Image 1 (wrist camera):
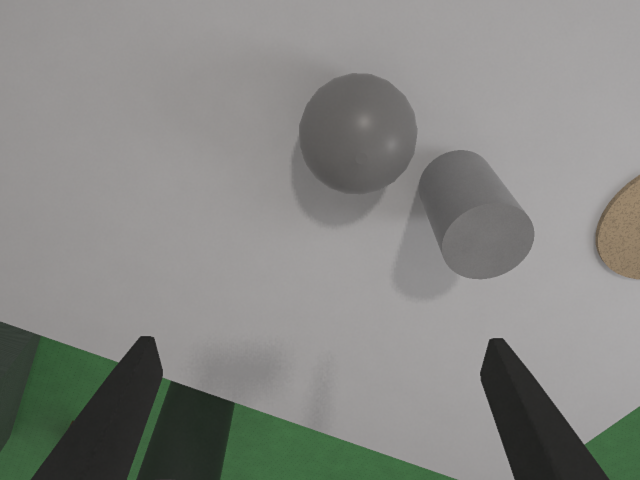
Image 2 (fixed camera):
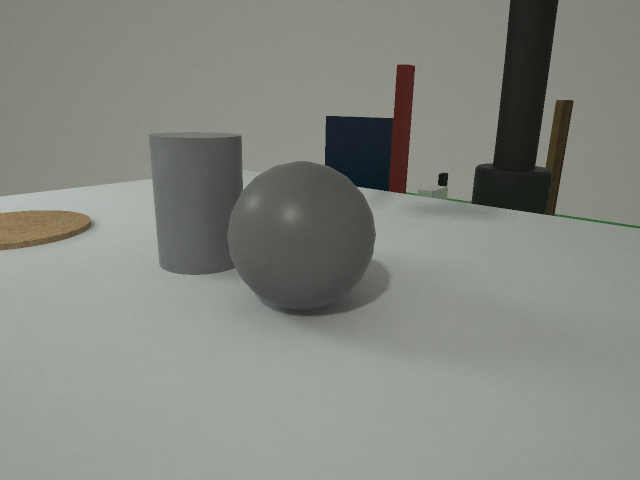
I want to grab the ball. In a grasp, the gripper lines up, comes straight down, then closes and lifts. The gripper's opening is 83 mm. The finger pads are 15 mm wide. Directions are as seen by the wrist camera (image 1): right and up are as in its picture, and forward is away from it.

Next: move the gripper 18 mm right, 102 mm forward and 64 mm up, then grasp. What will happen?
The fingers miss it, and close on air.

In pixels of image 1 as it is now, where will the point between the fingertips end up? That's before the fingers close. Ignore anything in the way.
(359, 167)

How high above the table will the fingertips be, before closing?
77 mm

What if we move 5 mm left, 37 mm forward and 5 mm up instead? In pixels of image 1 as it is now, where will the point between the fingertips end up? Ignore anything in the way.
(305, 312)

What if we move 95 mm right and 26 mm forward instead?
(628, 334)

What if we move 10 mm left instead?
(280, 355)

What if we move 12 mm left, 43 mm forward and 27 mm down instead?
(287, 402)
